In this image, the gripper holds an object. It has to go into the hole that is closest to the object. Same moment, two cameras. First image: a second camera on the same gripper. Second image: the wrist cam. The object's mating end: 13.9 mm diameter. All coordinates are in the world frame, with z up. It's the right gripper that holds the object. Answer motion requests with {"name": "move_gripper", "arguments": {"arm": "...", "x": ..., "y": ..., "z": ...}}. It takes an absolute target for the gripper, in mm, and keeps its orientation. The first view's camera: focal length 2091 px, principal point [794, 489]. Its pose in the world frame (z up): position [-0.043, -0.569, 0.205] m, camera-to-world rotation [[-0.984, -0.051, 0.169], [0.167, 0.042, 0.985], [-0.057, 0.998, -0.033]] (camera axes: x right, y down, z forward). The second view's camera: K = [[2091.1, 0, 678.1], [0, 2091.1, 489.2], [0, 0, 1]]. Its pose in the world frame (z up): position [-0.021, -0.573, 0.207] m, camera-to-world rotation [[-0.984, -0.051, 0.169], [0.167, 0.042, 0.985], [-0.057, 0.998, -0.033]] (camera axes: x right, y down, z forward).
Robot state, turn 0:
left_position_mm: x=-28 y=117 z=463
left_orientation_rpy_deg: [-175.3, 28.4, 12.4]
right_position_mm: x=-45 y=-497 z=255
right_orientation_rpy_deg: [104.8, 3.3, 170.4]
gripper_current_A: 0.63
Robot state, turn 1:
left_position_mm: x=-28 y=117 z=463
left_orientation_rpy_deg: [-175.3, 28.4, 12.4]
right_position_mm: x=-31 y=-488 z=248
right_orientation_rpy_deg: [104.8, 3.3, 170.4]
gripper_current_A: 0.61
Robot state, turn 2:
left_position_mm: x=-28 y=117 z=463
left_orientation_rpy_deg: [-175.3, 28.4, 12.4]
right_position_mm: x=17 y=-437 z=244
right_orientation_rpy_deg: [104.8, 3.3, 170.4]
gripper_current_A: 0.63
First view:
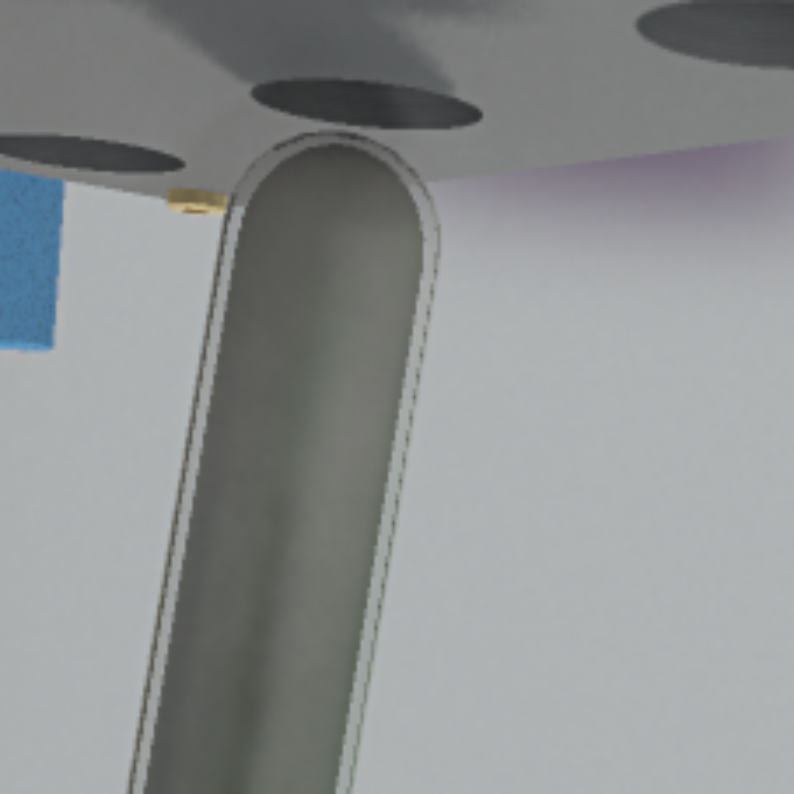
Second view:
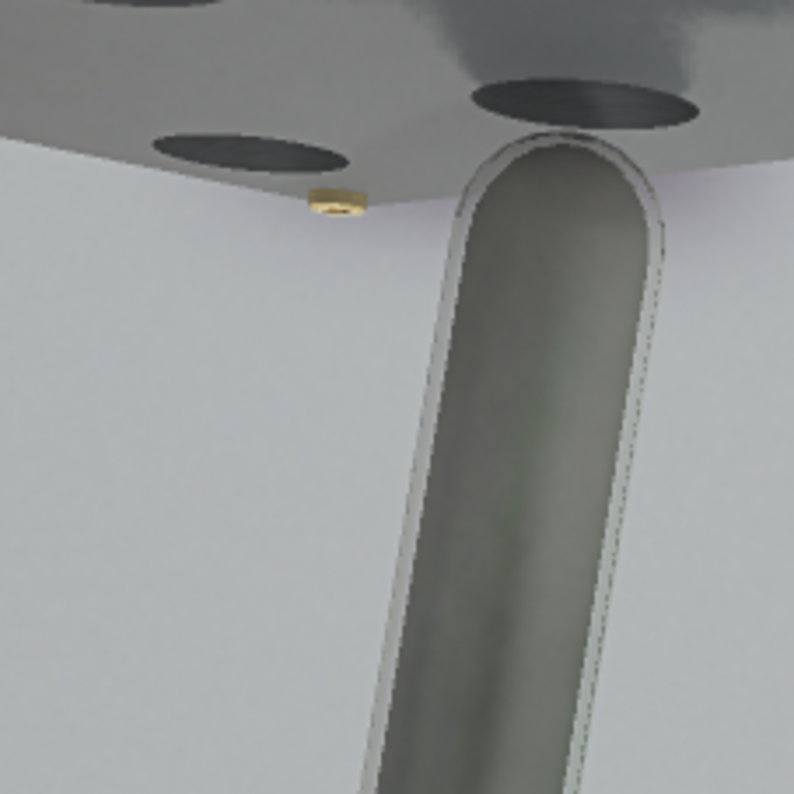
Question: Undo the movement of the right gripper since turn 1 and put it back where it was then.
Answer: {"name": "move_gripper", "arguments": {"arm": "right", "x": -31, "y": -488, "z": 248}}

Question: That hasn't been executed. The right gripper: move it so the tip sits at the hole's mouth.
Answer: {"name": "move_gripper", "arguments": {"arm": "right", "x": 17, "y": -433, "z": 241}}
